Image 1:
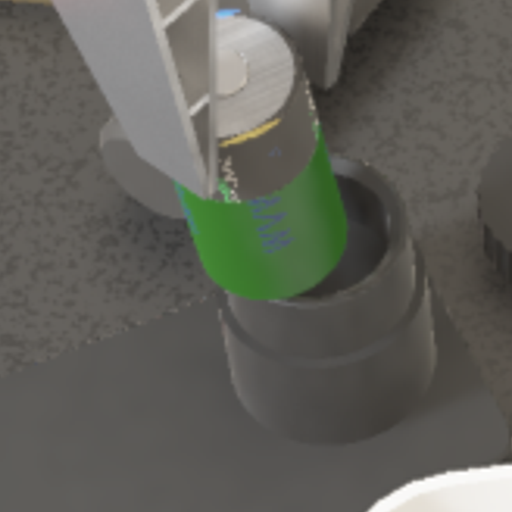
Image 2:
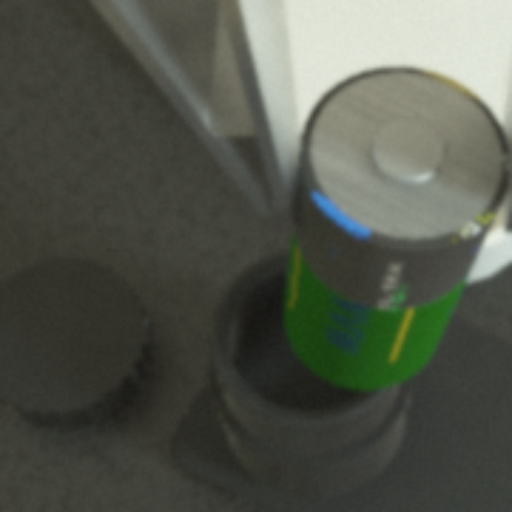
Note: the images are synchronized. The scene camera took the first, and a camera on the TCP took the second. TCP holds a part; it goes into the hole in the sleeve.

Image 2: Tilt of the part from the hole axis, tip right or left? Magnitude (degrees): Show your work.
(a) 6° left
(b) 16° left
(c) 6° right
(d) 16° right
Tip at (362,316)
50 mm back along its center line: (407,152)
If it were straight, that would be at (367,150)
The difference has a component of 40.4 px right
At about 8.29 px/mm, that's 40.4 / 8.29 = 4.9 mm
Its back end leans asin(4.9 / 50) = 6° that way, so its tip points left
=> a
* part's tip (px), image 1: (272,236)
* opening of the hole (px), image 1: (313,227)
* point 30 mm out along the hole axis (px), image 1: (297,123)
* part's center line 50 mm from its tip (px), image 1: (222,76)
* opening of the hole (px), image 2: (307,332)
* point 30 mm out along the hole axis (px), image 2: (299,252)
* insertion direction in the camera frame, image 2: [-0.01, 0.37, 0.93]
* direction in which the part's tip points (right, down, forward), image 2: [-0.11, 0.36, 0.93]
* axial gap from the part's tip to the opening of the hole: 7.5 mm
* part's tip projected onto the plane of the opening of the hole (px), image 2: (362,334)
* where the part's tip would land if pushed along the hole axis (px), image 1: (277,261)
